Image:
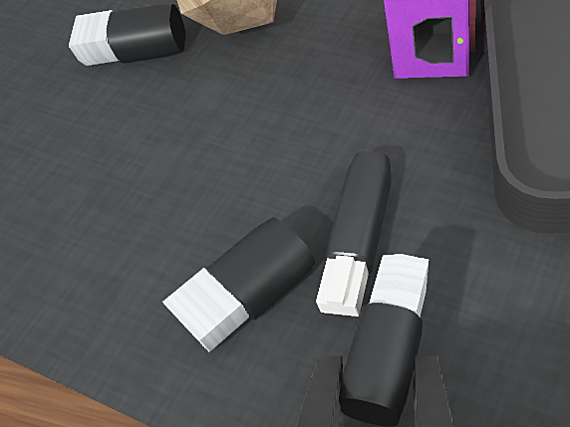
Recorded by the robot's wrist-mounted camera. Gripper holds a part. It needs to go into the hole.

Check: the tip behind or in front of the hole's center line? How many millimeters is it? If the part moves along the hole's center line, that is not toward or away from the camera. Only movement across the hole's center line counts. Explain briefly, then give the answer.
Tip at [405, 271], hole at [433, 41]
Gap along the axis ≈ 90.5 mm
Pushed straight in, it lands at [421, 45]
Its miss has a component of 4.3 px away from the viewer
Scale that way ≈ 2.36 px/mm
Offset = 4.3 / 2.36 = 1.8 mm
Final answer: behind, 1.8 mm
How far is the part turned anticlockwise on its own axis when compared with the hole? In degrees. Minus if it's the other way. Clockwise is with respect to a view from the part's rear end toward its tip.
-6
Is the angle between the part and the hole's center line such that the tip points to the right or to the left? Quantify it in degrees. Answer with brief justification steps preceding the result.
Tip at [405, 271]
30 mm back along its center line: [378, 373]
If it were straight, that would be at [397, 375]
The difference has a component of 19.3 px to the left
At about 4.02 px/mm, that's 19.3 / 4.02 = 4.8 mm
Its rear end leans asin(4.8 / 30) = 9° that way, so its tip points to the right
Final answer: right, 9 degrees
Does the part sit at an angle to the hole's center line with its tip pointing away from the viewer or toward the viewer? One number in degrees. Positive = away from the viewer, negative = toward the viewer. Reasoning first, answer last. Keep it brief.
Tip at [405, 271]
30 mm back along its center line: [378, 373]
If it were straight, that would be at [397, 375]
The difference has a component of 0.9 px away from the viewer
At about 1.43 px/mm, that's 0.9 / 1.43 = 0.6 mm
Its rear end leans asin(0.6 / 30) = 1° that way, so its tip points toward the viewer
Final answer: -1
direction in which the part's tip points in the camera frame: [0.23, -0.85, 0.48]
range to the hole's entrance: 22.9 cm
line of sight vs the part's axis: 62 degrees
